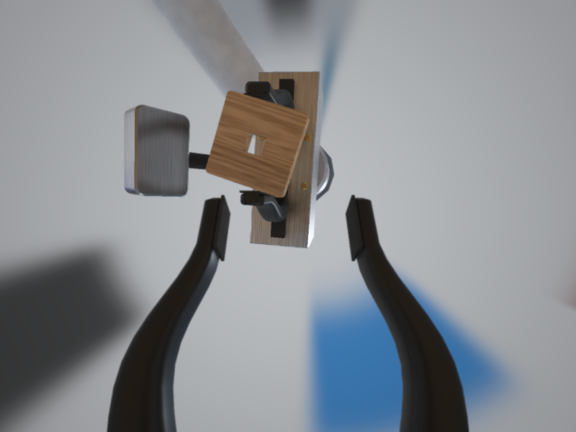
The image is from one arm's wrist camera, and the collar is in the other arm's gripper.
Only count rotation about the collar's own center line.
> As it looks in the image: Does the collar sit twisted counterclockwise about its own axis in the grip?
No
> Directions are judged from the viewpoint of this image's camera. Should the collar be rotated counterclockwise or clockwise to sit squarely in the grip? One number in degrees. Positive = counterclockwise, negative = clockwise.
+15
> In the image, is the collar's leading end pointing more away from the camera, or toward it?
Toward
